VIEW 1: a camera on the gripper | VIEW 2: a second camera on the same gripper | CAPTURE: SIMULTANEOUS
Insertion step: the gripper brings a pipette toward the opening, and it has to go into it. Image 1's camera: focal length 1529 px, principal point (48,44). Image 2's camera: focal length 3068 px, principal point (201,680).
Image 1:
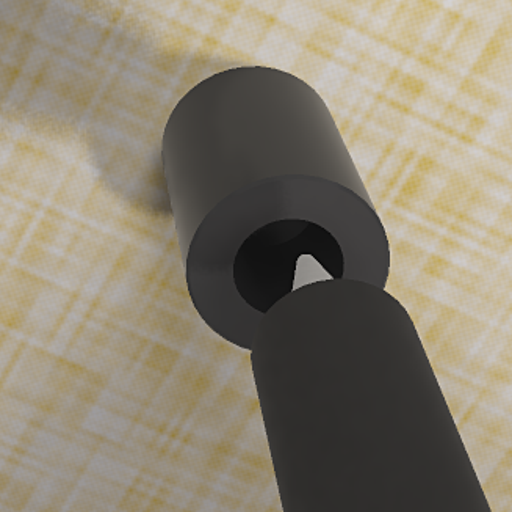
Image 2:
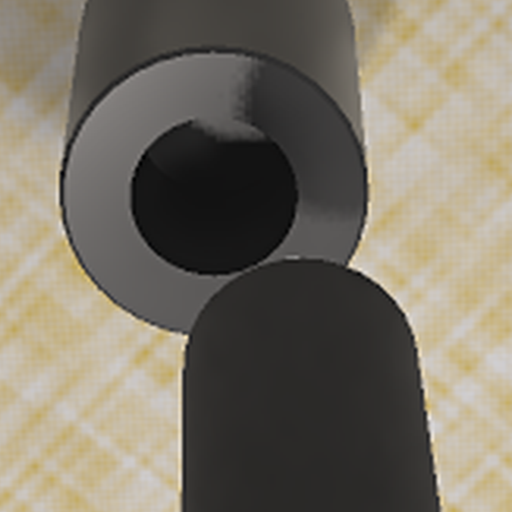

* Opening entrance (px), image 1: (288,268)
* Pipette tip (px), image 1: (305,261)
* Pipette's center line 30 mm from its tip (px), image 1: (357,427)
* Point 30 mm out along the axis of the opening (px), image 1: (339,424)
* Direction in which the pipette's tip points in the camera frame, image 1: [0.00, -0.36, 0.93]
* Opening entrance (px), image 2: (213,197)
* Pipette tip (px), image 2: (293,267)
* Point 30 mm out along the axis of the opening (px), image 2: (210,370)
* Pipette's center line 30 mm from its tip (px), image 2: (306,448)
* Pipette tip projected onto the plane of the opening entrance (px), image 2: (292,217)
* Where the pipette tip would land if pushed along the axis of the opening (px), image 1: (291,220)
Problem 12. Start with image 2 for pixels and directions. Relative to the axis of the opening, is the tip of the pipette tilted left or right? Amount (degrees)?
Left, 1 degree
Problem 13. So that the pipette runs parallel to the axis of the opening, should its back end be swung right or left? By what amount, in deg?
Left, 1 degree
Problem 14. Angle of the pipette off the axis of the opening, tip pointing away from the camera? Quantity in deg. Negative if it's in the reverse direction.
1
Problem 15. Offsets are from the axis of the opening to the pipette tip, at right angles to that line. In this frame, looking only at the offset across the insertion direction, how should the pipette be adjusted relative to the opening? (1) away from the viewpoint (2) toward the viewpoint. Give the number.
2
